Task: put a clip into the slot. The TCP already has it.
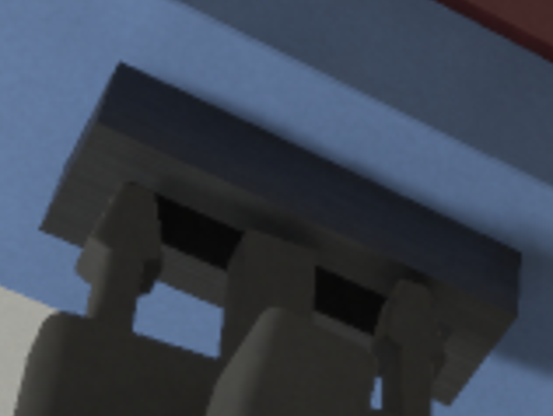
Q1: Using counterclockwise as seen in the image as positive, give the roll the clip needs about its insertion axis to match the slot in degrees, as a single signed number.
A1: -3.0
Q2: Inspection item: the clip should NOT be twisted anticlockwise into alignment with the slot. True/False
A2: True
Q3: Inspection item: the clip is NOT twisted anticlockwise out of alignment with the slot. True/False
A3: False
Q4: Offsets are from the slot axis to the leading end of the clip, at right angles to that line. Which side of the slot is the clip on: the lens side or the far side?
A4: the lens side
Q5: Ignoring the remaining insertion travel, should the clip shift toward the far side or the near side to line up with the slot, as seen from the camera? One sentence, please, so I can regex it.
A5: It should shift toward the far side.
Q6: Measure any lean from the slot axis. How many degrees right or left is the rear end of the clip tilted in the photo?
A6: 4.9° right.
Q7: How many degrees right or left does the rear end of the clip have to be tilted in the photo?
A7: 4.9° left.
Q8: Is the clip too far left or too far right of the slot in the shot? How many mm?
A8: Left, 1.5 mm
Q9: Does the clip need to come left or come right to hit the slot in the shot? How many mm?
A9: Right, 1.5 mm
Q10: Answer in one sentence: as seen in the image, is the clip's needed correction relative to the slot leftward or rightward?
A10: Its needed correction is rightward.
